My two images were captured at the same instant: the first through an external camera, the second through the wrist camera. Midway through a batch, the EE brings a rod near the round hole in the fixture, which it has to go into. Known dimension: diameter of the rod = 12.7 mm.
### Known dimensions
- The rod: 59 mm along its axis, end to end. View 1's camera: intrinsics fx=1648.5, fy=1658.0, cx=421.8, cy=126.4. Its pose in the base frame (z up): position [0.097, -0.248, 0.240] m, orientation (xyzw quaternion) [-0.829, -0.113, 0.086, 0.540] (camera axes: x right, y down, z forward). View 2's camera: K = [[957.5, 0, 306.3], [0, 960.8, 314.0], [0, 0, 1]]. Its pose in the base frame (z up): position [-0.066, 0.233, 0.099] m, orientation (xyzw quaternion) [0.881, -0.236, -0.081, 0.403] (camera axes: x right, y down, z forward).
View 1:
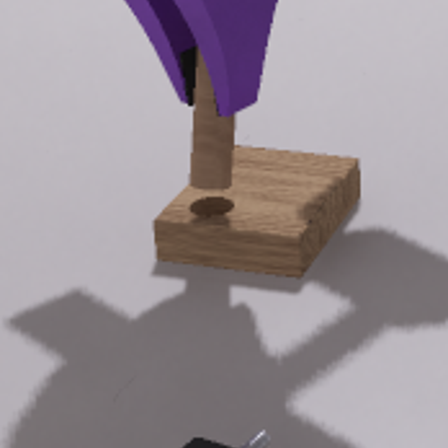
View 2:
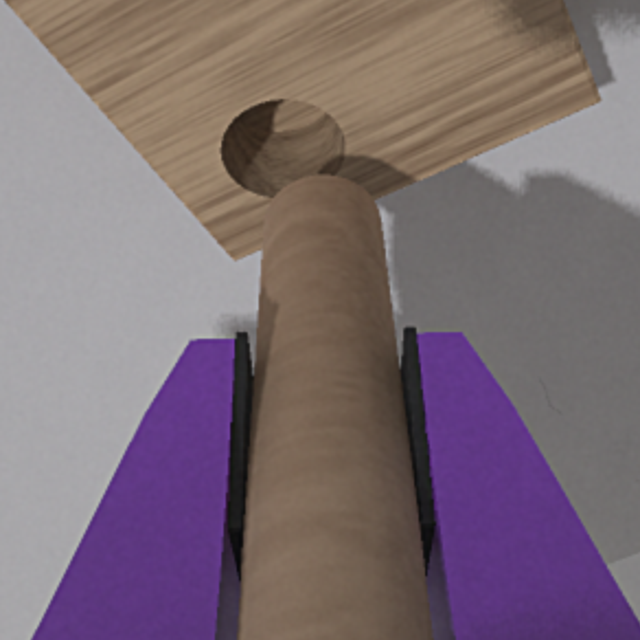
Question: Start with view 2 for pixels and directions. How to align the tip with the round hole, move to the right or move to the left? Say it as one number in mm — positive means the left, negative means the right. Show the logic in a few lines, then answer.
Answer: Tip at [322, 227], round hole at [283, 151]
Gap along the axis ≈ 9.7 mm
Pushed straight in, it lands at [317, 168]
Its miss has a component of 33.0 px to the right
Scale that way ≈ 8.82 px/mm
Offset = 33.0 / 8.82 = 3.7 mm
So: +3.7

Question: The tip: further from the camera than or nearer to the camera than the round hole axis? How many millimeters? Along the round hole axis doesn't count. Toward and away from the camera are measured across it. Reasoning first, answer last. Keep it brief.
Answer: View 2: tip at [322, 227], round hole at [283, 151]
View 1: tip at [210, 184], round hole at [211, 206]
Let g be the gap along the axis, d the offset away from view 2's camera, and s the offset to the right in view 2
s ≈ 3.7 mm
In view 2 it looks 8.2 mm out along the axis: 0.63 g + 0.78 d - 0.02 s = 8.2
In view 1 it looks 6.7 mm out along the axis: 0.9 g - 0.28 d - 0.34 s = 6.7
Solving: g = 9.7 mm, d = 2.8 mm
So: Further, 2.8 mm

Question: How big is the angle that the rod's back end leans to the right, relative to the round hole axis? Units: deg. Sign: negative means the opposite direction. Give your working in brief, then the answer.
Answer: Tip at [322, 227]
30 mm back along its center line: [328, 419]
If it were straight, that would be at [343, 465]
The difference has a component of 12.5 px to the left
At about 11.79 px/mm, that's 12.5 / 11.79 = 1.1 mm
Its back end leans asin(1.1 / 30) = 2° that way, so its tip points to the right
So: -2

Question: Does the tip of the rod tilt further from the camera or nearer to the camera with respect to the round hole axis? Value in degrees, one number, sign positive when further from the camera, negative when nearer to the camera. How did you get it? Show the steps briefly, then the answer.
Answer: Tip at [322, 227]
30 mm back along its center line: [328, 419]
If it were straight, that would be at [343, 465]
The difference has a component of 40.8 px nearer to the camera
At about 6.64 px/mm, that's 40.8 / 6.64 = 6.1 mm
Its back end leans asin(6.1 / 30) = 12° that way, so its tip points further from the camera
So: +12
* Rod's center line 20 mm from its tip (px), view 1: [214, 120]
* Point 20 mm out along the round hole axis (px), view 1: [206, 147]
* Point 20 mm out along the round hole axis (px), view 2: [289, 280]
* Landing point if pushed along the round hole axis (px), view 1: [212, 213]

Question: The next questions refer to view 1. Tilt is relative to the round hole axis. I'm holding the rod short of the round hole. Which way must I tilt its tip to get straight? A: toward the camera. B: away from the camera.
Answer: B
